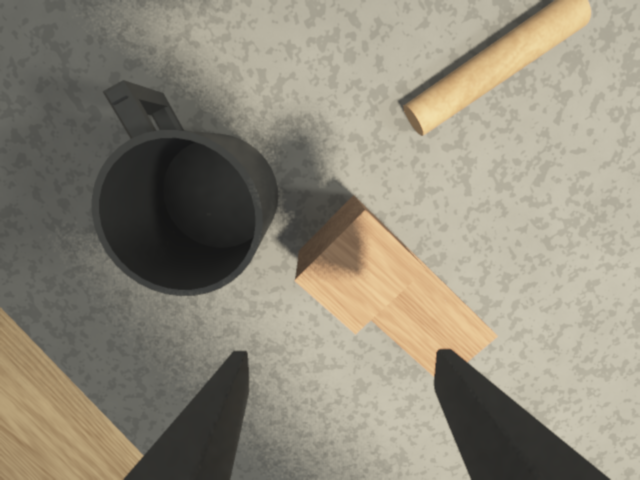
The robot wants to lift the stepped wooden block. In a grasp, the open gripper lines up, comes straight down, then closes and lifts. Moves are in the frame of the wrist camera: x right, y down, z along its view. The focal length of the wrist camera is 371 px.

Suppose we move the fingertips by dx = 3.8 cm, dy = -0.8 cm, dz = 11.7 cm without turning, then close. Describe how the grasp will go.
A finger hits the stepped wooden block on the way in.

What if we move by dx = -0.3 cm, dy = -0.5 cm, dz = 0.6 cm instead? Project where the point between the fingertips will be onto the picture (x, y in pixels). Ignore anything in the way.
(333, 350)

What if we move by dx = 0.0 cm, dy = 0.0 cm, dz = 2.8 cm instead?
(338, 346)

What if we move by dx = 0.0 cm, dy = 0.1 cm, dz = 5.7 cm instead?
(335, 333)

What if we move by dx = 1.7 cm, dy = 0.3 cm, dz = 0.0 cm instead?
(388, 376)

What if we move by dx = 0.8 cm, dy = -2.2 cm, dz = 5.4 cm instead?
(350, 288)

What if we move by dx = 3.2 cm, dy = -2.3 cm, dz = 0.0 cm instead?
(431, 306)
